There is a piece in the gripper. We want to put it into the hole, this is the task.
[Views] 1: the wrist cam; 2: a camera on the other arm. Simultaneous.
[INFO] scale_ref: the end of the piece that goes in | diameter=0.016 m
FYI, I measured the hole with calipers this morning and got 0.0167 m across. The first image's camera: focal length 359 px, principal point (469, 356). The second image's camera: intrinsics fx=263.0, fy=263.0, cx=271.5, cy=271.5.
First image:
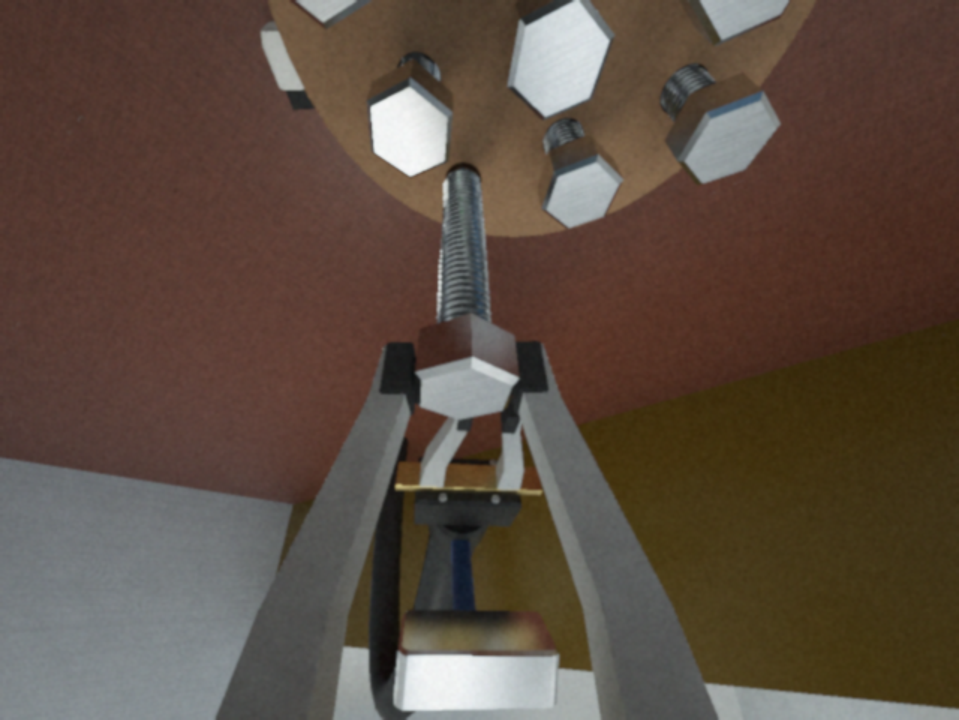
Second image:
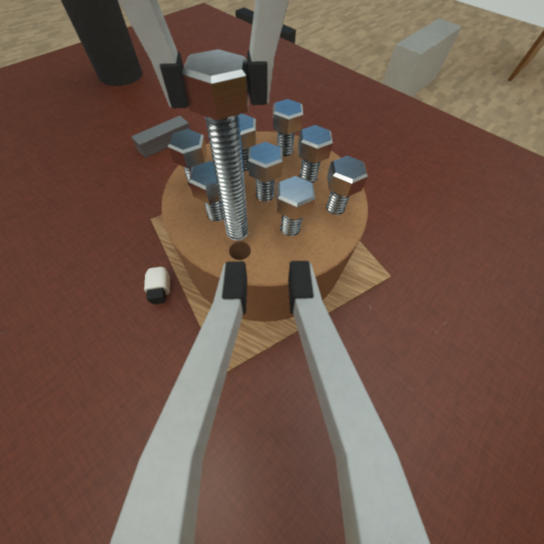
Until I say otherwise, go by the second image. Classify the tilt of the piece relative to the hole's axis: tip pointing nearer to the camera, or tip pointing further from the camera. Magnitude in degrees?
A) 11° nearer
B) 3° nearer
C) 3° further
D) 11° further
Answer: B

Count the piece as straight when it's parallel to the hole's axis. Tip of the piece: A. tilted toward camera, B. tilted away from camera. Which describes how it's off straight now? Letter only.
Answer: A

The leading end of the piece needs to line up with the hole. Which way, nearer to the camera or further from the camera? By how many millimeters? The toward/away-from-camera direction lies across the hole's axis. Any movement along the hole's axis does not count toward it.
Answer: 5.9 mm nearer

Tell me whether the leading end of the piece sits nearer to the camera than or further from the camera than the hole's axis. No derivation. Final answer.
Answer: Further
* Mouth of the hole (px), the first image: (463, 180)
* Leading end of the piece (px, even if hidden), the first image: (462, 186)
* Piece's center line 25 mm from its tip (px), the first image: (463, 220)
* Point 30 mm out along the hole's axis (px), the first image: (463, 221)
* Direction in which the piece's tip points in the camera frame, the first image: [-0.02, -0.80, 0.60]
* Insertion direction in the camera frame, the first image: [-0.02, -0.83, 0.55]
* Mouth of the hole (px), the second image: (239, 250)
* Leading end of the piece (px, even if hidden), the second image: (237, 232)
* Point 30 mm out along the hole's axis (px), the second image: (236, 225)
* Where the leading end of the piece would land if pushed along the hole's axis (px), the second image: (239, 244)
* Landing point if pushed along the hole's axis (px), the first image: (462, 167)

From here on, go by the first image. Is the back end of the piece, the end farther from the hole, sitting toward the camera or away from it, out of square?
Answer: Toward the camera
